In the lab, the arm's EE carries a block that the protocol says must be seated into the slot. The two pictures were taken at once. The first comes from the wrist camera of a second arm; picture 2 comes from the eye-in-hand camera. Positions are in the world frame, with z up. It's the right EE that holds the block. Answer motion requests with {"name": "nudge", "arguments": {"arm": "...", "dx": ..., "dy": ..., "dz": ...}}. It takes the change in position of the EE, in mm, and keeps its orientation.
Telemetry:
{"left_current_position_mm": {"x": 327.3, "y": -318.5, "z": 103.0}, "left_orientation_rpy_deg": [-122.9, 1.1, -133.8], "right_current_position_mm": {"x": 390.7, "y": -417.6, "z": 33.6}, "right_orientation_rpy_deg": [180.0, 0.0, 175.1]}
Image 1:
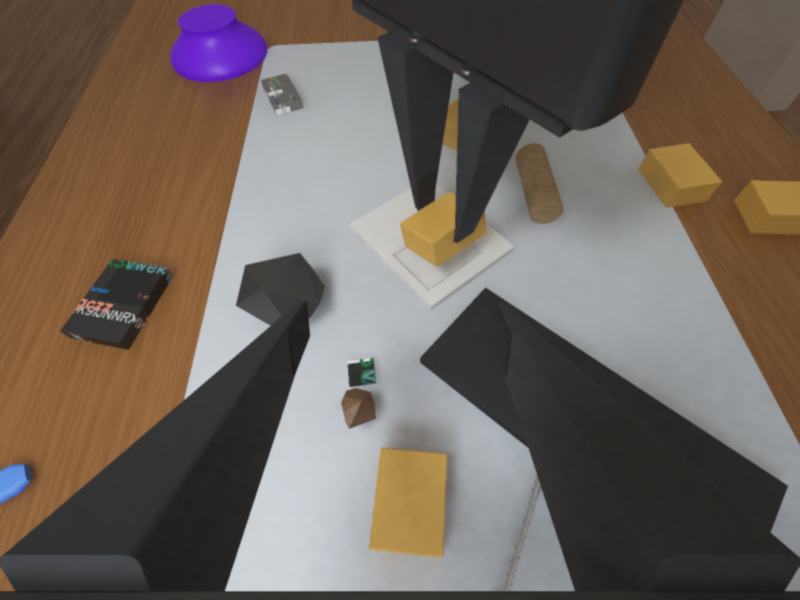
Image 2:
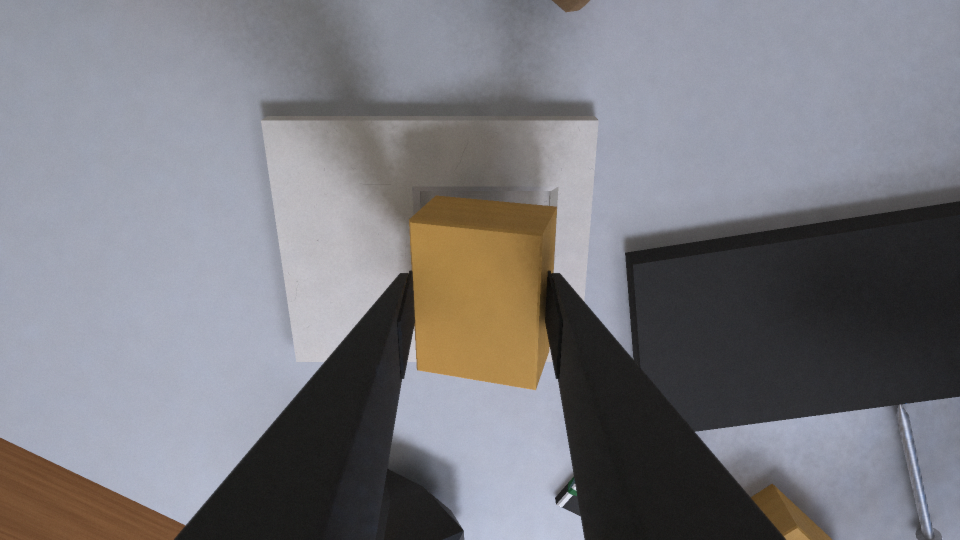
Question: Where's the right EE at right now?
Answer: {"x": 390.7, "y": -417.6, "z": 33.6}

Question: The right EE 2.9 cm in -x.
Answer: {"name": "nudge", "arguments": {"arm": "right", "dx": -29.0, "dy": 0.0, "dz": 0.0}}

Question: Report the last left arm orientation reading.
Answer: [-122.9, 1.1, -133.8]
